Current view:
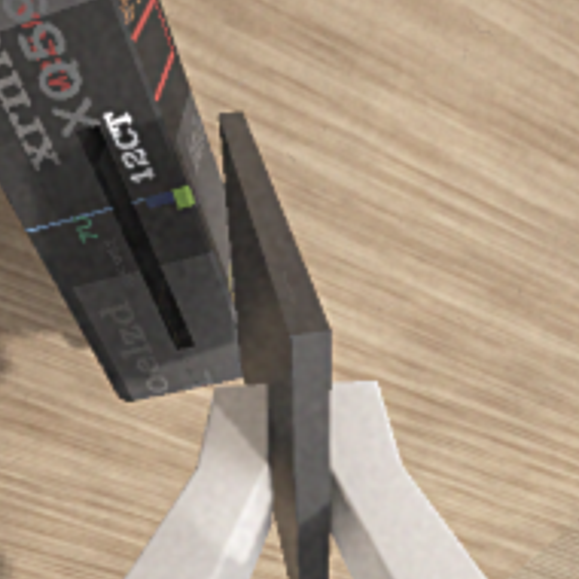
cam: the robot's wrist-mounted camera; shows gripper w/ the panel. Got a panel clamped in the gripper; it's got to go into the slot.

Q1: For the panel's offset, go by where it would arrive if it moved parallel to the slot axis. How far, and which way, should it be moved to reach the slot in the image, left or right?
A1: 23 mm left
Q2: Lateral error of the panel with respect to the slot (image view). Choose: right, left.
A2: Right
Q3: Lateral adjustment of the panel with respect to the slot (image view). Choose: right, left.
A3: Left
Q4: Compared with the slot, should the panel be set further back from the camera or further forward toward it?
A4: Further back
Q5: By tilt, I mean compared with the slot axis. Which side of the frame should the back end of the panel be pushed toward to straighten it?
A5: Left
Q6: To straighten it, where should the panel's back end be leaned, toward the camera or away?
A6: It should be leaned away from the camera.
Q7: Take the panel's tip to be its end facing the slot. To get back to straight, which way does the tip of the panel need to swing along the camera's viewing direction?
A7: Toward the camera
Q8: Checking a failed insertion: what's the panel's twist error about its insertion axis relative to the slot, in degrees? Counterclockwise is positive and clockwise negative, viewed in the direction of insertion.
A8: -14°
